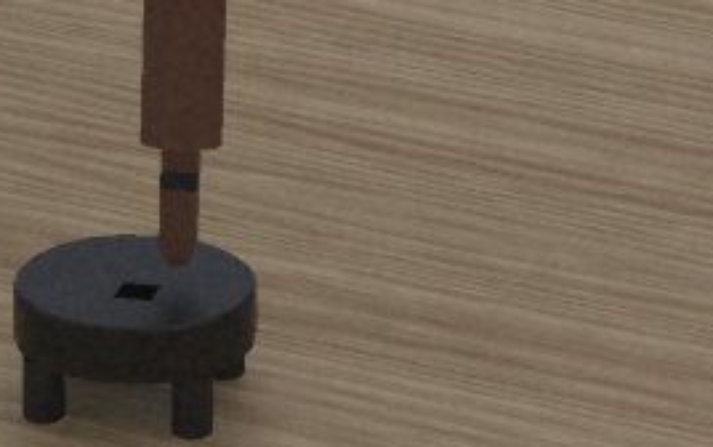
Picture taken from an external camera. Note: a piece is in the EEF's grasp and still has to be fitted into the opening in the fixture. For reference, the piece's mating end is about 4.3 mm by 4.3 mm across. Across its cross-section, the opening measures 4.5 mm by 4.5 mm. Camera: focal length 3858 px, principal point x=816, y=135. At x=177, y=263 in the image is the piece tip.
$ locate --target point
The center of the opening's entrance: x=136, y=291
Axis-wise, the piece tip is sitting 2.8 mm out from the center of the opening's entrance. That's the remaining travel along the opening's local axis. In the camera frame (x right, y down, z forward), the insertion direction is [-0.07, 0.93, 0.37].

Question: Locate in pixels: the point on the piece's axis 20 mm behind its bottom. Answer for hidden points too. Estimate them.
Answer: x=182, y=105
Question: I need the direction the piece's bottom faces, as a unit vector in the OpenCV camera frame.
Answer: [-0.07, 0.96, 0.27]
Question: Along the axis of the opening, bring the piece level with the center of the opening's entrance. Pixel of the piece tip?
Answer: x=177, y=284
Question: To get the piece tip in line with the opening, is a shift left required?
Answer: yes
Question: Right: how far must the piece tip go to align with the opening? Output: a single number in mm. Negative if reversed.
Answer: -4.9
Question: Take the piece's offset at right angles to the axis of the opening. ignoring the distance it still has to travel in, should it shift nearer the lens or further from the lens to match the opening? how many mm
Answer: nearer the lens, 1.9 mm
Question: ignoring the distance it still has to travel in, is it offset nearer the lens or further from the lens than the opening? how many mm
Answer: further from the lens, 1.9 mm
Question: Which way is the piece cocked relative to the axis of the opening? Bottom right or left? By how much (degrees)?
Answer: left, 1.2 degrees
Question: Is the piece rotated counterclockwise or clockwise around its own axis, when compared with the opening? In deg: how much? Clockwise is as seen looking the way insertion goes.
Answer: Hard to tell from this view: somewhere between 10.0 degrees clockwise and 24.0 degrees counterclockwise. I'd look again from closer, or from another side.
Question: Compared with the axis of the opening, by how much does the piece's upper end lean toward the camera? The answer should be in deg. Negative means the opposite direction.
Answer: -6.2
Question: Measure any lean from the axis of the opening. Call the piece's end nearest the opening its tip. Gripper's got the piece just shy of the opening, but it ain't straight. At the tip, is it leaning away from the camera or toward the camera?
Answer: Toward
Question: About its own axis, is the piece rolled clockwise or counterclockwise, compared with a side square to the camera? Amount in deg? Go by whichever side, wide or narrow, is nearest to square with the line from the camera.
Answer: Hard to tell from this view: somewhere between 10.0 degrees clockwise and 25.0 degrees counterclockwise. A closer look or another angle would help.
